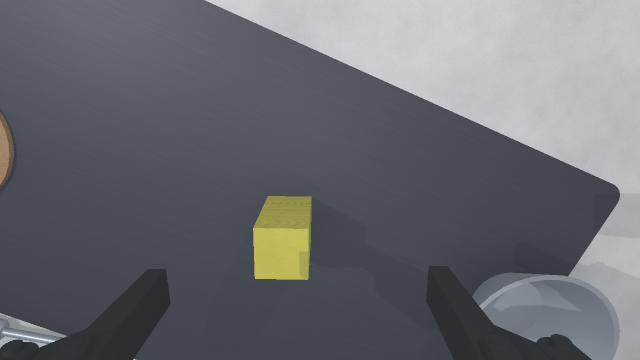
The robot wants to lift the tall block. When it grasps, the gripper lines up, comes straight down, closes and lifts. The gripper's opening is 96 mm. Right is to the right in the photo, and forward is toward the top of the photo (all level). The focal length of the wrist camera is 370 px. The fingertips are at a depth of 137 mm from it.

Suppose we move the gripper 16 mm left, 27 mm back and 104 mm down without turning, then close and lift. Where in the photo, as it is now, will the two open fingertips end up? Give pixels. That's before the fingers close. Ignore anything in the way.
[211, 237] and [356, 236]

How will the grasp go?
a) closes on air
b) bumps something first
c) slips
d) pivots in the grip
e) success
e
